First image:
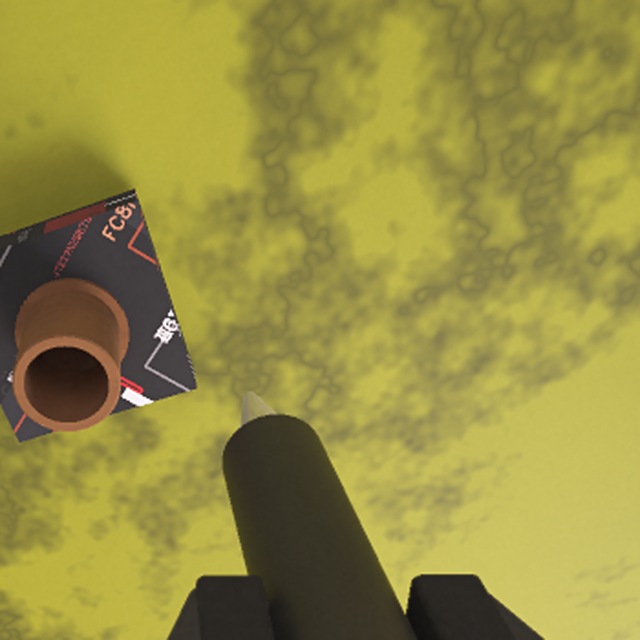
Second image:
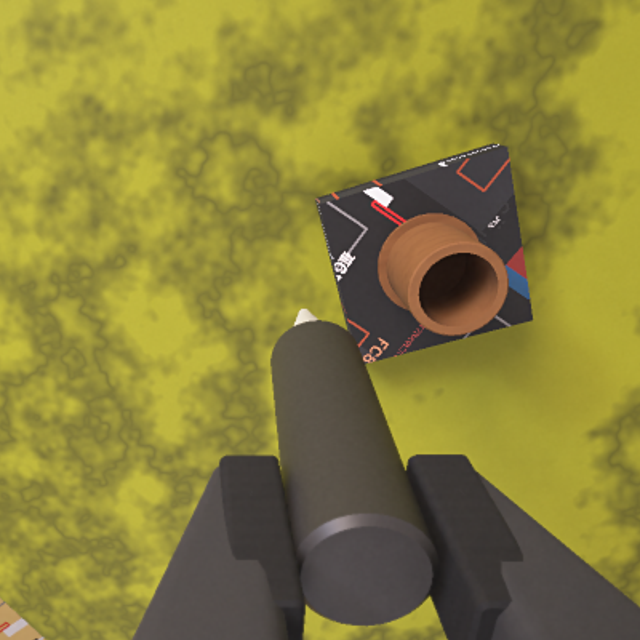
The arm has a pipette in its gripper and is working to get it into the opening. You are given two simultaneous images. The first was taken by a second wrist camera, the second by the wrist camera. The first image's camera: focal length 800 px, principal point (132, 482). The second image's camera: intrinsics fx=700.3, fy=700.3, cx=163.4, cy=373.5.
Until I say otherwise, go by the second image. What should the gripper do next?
Swing the pipette's tail end 4° up in the image, pivoting on its tip. Move the pipette 0.036 m right and 0.003 m up in the image. Then slide it straight in.
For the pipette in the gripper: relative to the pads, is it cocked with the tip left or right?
Right
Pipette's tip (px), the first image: (249, 397)
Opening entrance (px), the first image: (66, 385)
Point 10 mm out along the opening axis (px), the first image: (63, 409)
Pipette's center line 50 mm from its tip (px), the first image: (302, 545)
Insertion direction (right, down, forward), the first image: [-0.02, -0.56, 0.83]
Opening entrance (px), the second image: (458, 290)
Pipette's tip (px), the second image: (304, 313)
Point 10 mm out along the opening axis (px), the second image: (471, 302)
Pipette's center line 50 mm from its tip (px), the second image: (330, 427)
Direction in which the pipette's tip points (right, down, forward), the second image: [0.10, -0.44, 0.89]
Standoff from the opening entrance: 0.012 m
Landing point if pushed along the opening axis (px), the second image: (299, 298)
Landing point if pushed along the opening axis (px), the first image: (242, 370)
